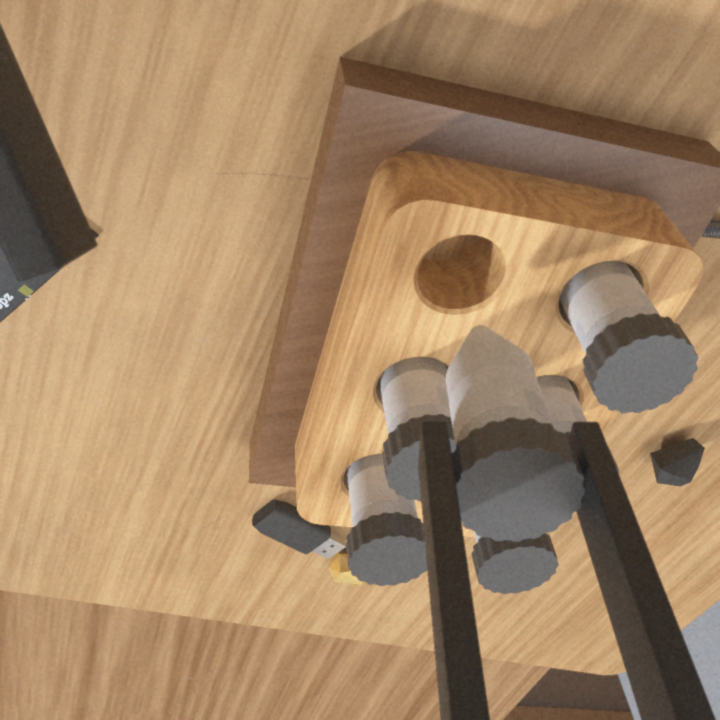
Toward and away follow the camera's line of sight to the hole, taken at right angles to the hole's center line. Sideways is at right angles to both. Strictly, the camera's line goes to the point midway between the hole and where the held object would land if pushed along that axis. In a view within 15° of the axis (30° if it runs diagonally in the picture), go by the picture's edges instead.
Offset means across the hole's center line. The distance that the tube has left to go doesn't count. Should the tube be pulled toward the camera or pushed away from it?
pulled
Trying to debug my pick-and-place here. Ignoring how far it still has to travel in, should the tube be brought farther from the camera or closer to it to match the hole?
Closer
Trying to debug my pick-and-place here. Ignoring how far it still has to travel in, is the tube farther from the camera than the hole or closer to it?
Farther
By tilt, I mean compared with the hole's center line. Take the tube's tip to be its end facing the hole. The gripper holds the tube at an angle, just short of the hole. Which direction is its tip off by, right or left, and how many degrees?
Right, 3.1 degrees
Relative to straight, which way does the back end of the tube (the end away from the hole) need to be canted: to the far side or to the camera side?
Far side
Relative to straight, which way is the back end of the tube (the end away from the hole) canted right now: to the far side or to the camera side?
Camera side
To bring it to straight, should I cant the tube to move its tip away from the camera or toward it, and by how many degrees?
Tip toward the camera, 6.7°
